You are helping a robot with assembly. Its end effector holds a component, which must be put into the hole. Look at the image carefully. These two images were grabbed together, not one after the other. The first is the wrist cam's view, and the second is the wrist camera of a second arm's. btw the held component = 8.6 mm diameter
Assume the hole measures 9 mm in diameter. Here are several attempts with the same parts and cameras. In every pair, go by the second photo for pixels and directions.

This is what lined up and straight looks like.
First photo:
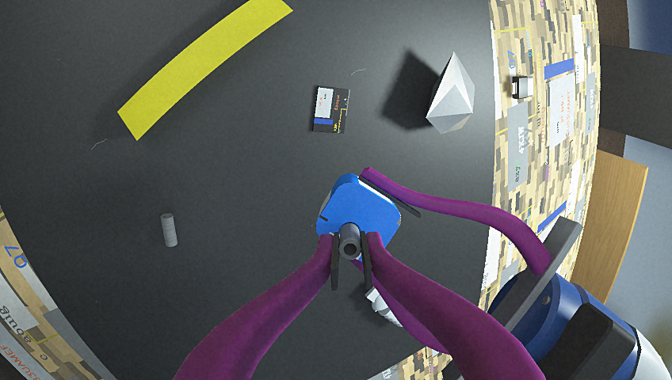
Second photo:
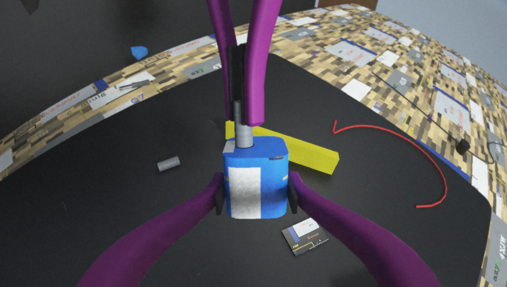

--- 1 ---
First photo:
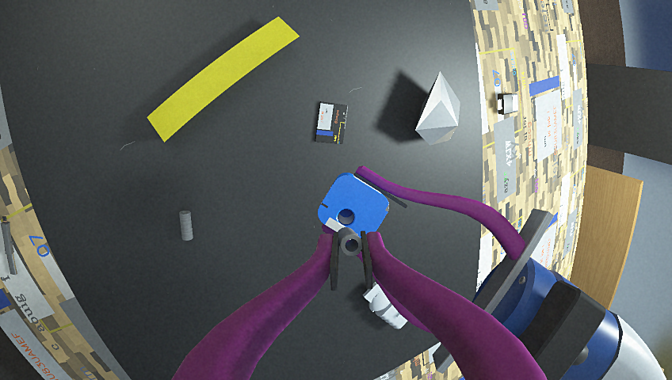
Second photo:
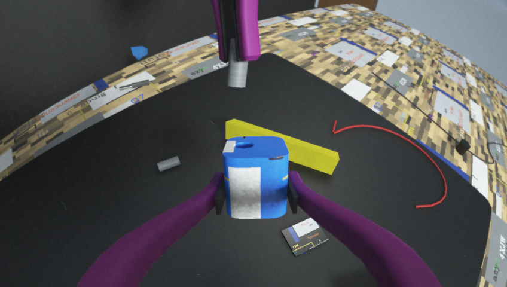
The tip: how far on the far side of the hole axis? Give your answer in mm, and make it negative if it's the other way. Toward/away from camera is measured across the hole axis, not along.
-1.6
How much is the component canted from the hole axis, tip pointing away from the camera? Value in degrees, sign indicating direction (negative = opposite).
3
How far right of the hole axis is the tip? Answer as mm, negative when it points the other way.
-2.9
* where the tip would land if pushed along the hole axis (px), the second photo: [237, 146]
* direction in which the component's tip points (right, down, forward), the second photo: [-0.11, 0.93, 0.35]
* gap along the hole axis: 28.4 mm

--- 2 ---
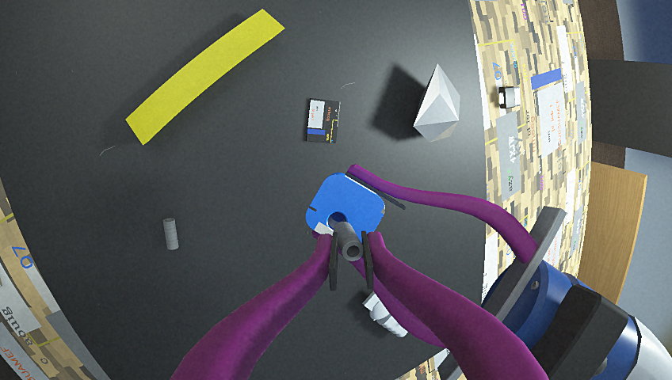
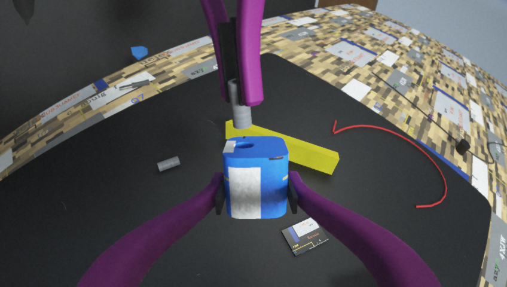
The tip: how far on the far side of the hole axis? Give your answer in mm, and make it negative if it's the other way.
-3.4
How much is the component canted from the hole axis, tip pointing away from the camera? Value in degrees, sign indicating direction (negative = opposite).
15
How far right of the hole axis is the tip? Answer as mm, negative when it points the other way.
-0.4
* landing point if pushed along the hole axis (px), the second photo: [243, 147]
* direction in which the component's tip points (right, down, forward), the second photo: [0.07, 0.83, 0.55]
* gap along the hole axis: 10.8 mm

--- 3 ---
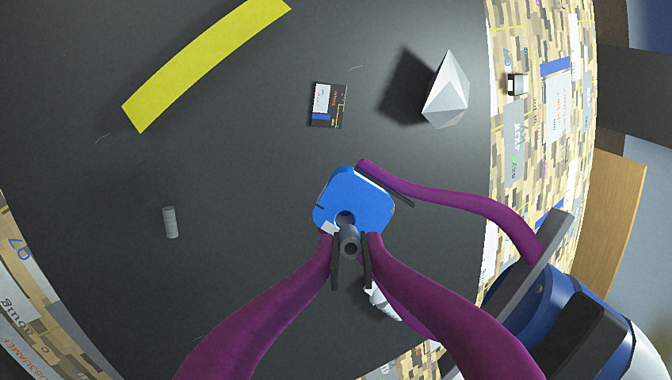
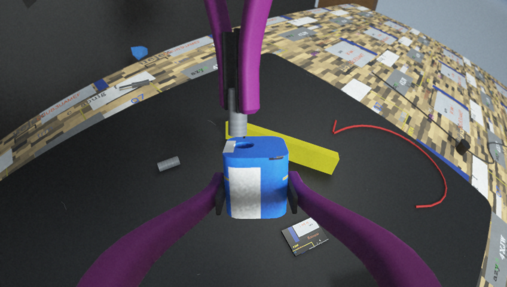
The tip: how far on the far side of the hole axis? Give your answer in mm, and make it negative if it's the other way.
-3.1
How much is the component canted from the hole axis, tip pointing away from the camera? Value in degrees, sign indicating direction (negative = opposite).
1
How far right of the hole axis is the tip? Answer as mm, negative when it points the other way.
-2.9
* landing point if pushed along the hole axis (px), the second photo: [237, 147]
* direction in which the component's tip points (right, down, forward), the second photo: [-0.03, 0.94, 0.33]
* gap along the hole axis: 6.4 mm

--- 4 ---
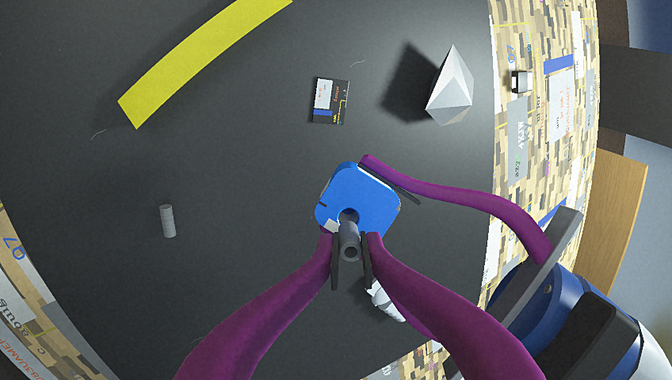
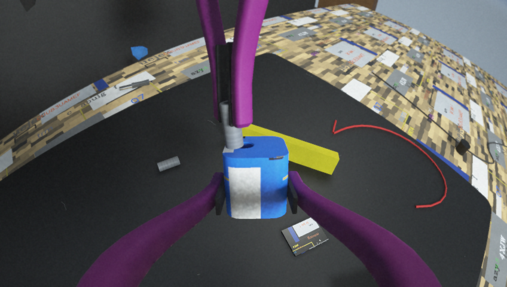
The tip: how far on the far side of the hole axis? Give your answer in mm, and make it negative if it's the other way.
-2.1
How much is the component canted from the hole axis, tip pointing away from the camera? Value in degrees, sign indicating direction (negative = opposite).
5
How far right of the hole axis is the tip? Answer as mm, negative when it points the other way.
-4.5
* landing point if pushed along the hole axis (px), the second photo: [234, 146]
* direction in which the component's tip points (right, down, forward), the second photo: [0.10, 0.91, 0.40]
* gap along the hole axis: 0.7 mm

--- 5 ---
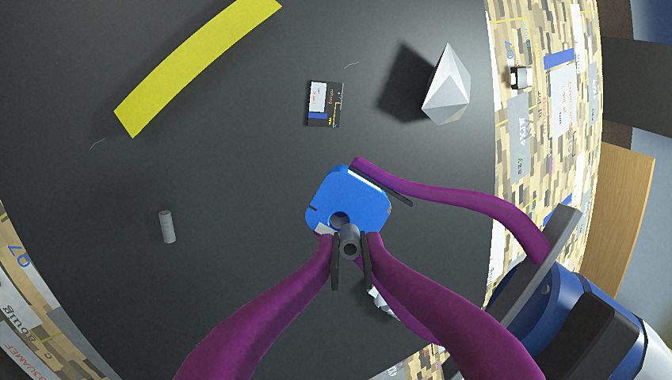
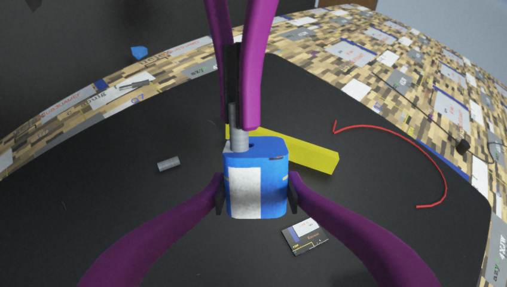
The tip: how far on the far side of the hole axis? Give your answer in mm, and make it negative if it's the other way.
-6.2
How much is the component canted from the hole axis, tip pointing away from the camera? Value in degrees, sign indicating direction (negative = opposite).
1
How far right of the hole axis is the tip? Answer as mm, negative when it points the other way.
-2.2
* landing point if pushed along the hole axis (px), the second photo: [239, 149]
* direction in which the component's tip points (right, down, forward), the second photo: [0.01, 0.95, 0.33]
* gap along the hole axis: 0.2 mm
